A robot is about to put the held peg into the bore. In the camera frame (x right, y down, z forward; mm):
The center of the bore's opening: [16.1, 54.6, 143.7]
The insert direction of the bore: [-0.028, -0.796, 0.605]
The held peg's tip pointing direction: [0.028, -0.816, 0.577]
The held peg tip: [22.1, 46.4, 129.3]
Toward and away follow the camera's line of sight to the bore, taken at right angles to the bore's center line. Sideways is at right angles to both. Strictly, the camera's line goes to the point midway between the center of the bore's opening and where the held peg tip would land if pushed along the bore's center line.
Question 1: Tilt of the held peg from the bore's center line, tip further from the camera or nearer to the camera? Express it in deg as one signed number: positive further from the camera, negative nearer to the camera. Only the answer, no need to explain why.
-1.5
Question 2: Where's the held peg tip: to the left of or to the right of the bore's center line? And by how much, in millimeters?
Right, 8.3 mm
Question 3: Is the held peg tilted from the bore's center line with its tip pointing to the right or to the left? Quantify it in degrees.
Right, 3.5 deg
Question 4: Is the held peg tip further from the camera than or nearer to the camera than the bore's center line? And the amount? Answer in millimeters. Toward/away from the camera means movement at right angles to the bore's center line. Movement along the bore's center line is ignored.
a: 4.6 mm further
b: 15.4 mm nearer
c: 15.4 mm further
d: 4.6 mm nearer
b
